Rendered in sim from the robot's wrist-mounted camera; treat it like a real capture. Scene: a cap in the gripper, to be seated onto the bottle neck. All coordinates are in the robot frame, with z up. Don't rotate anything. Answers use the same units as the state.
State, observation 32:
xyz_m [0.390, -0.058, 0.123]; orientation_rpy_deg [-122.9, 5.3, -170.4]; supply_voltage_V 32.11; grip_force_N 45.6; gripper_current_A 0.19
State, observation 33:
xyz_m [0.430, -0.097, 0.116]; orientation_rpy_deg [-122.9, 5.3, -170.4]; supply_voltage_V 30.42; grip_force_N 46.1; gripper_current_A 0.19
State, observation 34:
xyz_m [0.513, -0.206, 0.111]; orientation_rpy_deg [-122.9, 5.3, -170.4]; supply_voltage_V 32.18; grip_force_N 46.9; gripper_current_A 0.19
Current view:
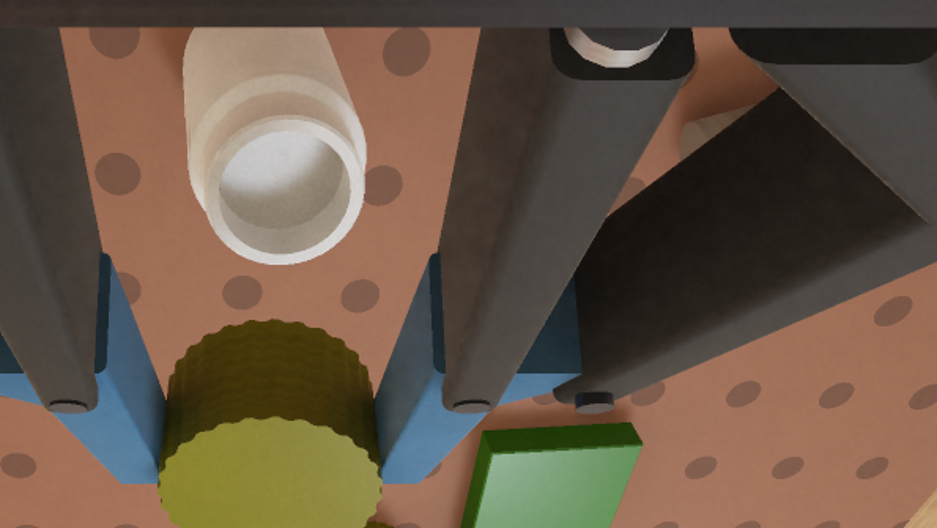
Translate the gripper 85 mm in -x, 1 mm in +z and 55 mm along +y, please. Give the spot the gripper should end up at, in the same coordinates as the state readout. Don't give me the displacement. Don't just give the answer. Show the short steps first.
Now at [0.513, -0.206, 0.111]
Move by [-0.085, 0.055, 0.001]
x: 0.513 - 0.085 = 0.428
y: -0.206 + 0.055 = -0.151
z: 0.111 + 0.001 = 0.112
Answer: [0.428, -0.151, 0.112]
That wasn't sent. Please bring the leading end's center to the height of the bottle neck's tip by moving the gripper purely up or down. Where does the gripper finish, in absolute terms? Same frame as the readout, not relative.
[0.513, -0.206, 0.074]
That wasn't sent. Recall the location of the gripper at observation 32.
[0.390, -0.058, 0.123]
